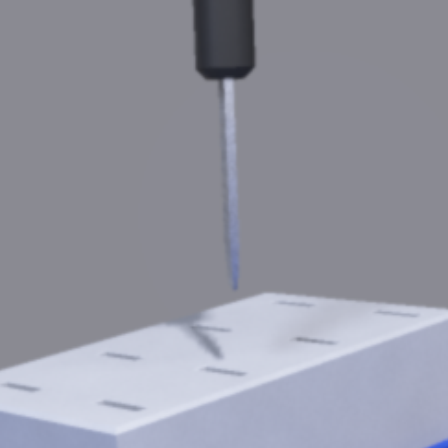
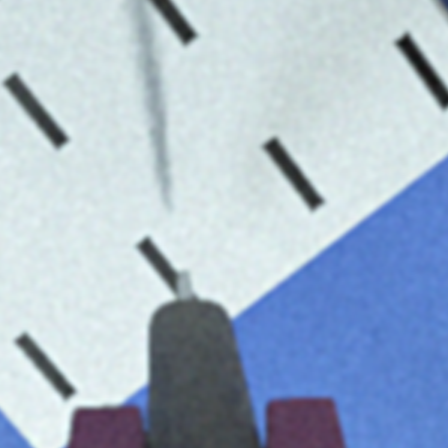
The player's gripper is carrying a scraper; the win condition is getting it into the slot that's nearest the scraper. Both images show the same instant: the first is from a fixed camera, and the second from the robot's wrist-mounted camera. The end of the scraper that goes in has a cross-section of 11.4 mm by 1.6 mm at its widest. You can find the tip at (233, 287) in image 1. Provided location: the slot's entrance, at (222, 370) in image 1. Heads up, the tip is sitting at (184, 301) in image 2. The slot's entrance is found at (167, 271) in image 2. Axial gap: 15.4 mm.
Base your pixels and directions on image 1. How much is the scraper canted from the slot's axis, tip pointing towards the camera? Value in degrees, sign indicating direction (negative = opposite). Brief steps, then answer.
If it were straight, the scraper would be seen about 79° from end-on
It's seen about 83° from end-on
Its rear end leans 83 - 79 = 4° away from the camera, so its tip points towards the camera
=> 4
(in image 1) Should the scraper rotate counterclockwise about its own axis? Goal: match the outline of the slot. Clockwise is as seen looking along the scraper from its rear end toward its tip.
yes
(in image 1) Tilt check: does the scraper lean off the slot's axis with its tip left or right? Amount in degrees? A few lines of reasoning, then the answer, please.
Tip at (233, 287)
50 mm back along its center line: (223, 12)
If it were straight, that would be at (202, 13)
The difference has a component of 21.2 px right
At about 5.56 px/mm, that's 21.2 / 5.56 = 3.8 mm
Its rear end leans asin(3.8 / 50) = 4° that way, so its tip points left
=> left, 4°
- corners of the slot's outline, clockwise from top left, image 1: (195, 369), (205, 365), (250, 372), (240, 375)
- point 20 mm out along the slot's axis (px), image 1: (210, 264)
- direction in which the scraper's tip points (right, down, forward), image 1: [0.03, 1.00, 0.07]
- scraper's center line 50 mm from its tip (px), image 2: (194, 387)
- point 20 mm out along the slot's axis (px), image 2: (157, 306)
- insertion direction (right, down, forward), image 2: [-0.01, -0.34, 0.94]
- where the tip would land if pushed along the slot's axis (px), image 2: (190, 274)
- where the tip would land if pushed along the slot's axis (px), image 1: (242, 368)
